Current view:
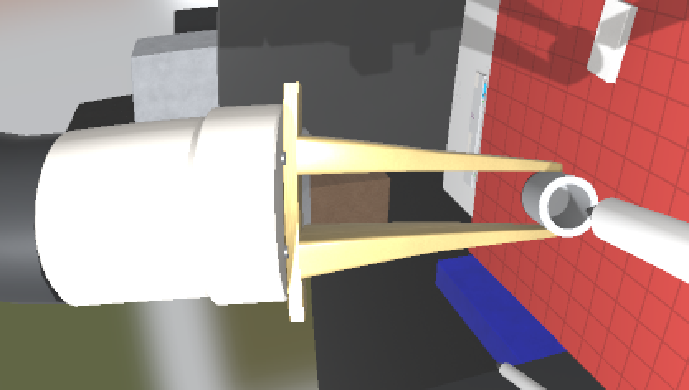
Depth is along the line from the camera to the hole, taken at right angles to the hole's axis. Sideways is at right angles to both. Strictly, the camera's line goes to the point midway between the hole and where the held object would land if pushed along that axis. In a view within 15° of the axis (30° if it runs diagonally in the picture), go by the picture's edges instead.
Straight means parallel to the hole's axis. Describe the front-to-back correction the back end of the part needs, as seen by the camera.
Leaning toward the camera
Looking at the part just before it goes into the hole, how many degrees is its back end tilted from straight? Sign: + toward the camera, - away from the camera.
-6°
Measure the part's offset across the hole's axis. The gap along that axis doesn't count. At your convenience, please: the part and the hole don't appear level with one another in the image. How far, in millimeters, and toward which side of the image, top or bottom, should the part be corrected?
Toward the bottom, 1.7 mm
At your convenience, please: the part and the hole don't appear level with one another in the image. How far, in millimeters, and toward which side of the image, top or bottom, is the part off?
Toward the top, 1.7 mm
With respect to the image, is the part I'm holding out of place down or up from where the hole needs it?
up
